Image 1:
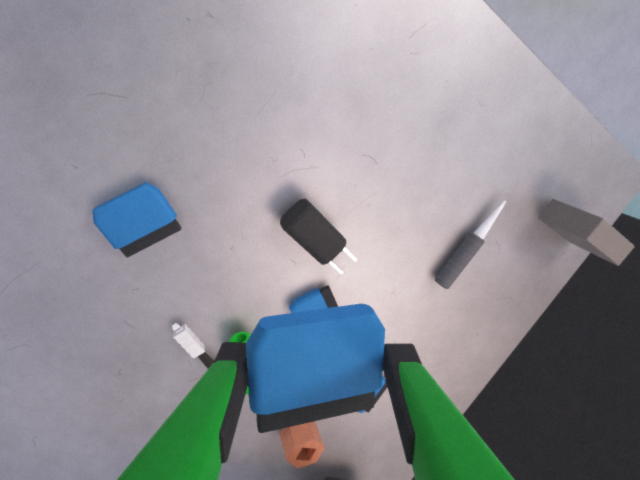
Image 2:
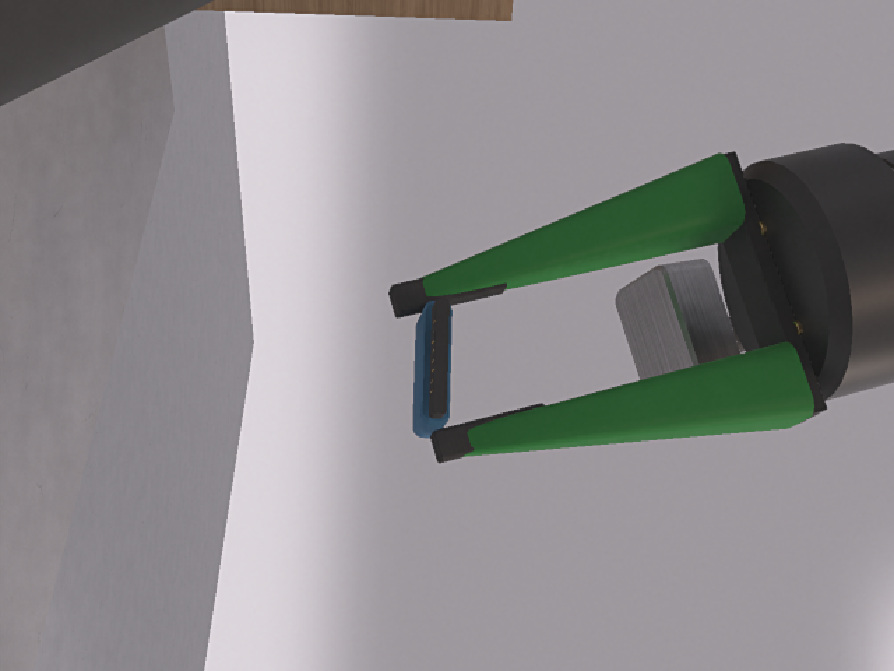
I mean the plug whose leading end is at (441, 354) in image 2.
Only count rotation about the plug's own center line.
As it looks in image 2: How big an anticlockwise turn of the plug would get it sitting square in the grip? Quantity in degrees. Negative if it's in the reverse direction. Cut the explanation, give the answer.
18
